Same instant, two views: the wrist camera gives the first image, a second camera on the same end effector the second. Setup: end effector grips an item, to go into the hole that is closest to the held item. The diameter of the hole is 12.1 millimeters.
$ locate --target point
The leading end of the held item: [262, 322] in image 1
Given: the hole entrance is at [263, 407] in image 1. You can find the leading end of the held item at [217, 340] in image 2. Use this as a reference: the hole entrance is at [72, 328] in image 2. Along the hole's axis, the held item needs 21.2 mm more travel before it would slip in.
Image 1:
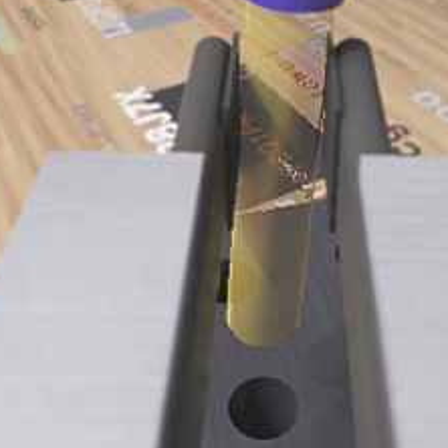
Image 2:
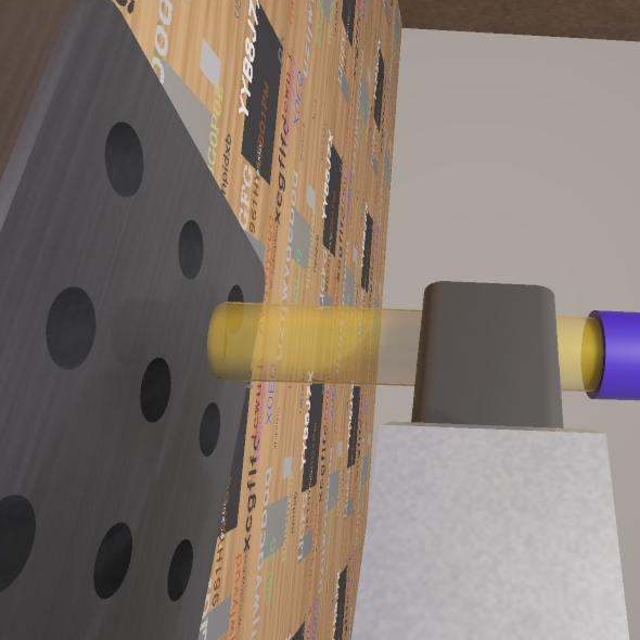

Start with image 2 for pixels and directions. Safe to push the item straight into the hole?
Not yet. Tilt the item's back end 6 degrees toward the camera, pivoting on its tip. Shift the item 1 mm up in the image and 1 mm away from the camera. Then slide it straight in.
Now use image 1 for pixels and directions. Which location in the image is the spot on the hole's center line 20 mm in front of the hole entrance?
[263, 323]
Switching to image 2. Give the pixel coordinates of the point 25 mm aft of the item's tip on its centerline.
[392, 347]
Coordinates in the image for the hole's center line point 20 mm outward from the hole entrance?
[211, 335]
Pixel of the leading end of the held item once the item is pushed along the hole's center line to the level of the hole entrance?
[69, 332]
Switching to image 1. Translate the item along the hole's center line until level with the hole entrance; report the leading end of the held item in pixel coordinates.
[263, 411]
